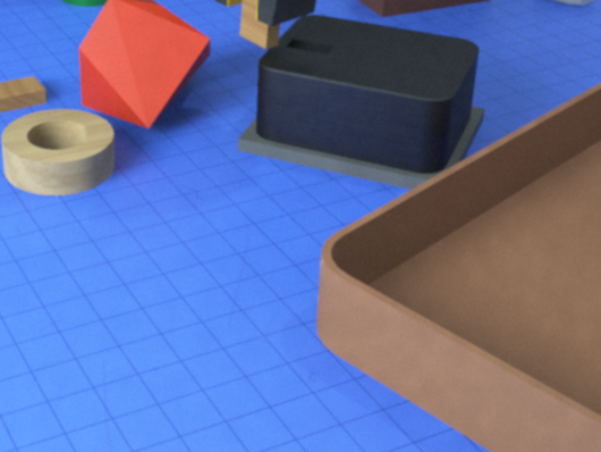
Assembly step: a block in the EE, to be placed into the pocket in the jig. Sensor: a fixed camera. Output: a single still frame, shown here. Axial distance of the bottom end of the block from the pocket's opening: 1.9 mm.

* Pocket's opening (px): (310, 46)
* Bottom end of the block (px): (258, 41)
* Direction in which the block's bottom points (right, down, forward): [-0.02, 0.89, 0.46]
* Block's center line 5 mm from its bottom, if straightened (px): (259, 29)
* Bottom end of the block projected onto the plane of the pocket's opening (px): (258, 46)
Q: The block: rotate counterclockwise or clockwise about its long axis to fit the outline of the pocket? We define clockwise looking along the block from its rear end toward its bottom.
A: Counterclockwise
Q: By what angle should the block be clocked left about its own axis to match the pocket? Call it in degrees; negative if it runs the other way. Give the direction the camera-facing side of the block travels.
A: -27
